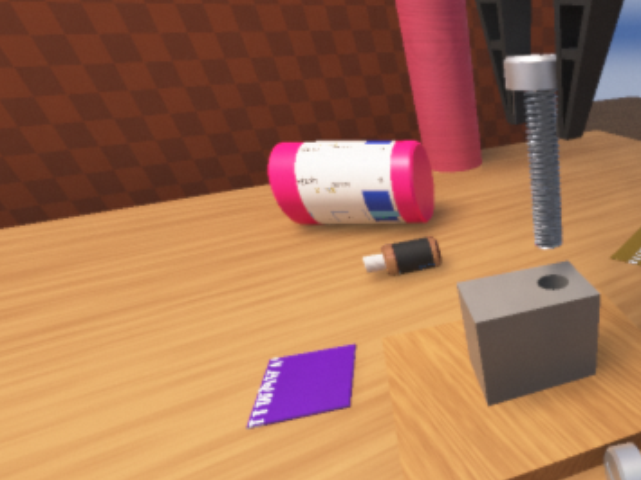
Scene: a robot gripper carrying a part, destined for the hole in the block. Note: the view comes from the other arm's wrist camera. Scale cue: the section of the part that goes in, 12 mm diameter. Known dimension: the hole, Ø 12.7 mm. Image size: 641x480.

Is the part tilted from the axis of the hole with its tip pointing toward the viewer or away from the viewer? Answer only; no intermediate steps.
toward
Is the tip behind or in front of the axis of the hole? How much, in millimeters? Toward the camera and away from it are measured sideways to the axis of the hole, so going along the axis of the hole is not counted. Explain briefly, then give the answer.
Tip at [548, 244], hole at [553, 282]
Gap along the axis ≈ 9.5 mm
Pushed straight in, it lands at [549, 265]
Its miss has a component of 17.0 px away from the viewer
Scale that way ≈ 1.15 px/mm
Offset = 17.0 / 1.15 = 14.8 mm
Final answer: behind, 14.8 mm
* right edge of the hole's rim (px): [568, 281]
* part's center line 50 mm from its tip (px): [541, 106]
